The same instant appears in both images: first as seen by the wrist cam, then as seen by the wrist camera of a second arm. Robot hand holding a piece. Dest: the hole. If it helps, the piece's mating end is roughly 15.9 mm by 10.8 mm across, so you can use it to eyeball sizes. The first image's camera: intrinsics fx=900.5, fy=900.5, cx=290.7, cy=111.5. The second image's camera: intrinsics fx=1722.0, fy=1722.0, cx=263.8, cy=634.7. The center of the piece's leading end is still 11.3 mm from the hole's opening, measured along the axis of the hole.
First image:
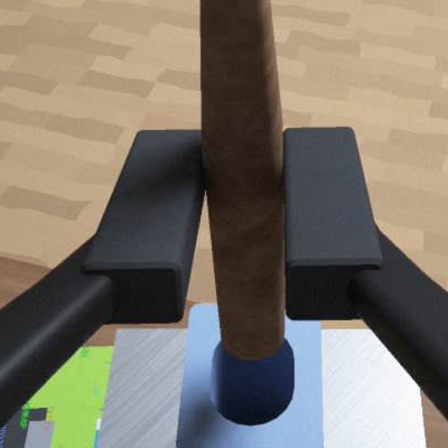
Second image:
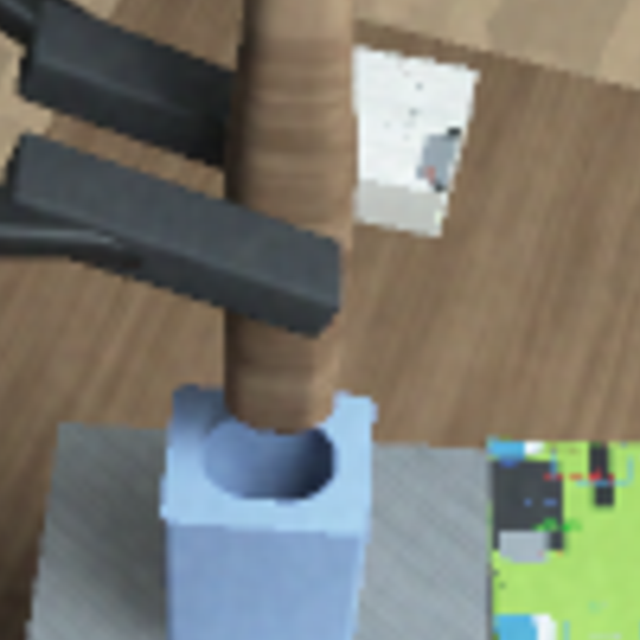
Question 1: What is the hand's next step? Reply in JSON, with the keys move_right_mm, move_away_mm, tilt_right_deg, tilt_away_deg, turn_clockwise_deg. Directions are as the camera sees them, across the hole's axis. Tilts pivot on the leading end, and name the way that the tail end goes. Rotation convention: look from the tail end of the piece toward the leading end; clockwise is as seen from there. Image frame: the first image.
{"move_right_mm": -0.7, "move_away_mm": -1.0, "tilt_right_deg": 0, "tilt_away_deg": 0, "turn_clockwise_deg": 0}
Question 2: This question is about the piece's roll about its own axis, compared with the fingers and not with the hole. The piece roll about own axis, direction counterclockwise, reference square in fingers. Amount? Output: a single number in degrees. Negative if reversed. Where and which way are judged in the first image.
-1
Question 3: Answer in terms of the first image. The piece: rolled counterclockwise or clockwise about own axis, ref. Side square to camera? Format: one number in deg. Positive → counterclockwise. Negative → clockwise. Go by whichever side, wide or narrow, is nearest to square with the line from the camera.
-5
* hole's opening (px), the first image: [252, 373]
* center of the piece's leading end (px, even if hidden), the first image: [253, 332]
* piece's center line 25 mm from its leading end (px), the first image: [248, 240]
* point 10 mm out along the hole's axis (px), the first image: [250, 342]
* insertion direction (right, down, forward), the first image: [0.01, 0.73, 0.68]
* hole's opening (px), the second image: [269, 457]
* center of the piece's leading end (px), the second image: [278, 415]
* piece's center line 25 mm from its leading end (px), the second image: [284, 298]
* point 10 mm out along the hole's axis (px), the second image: [271, 416]
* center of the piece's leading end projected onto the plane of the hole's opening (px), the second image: [276, 461]
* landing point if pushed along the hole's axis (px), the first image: [255, 368]
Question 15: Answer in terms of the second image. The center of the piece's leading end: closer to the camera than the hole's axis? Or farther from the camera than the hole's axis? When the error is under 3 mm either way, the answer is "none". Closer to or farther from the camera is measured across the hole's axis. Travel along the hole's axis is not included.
none
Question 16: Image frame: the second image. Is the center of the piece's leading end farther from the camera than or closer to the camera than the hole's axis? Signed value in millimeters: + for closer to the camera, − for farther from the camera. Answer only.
0.6
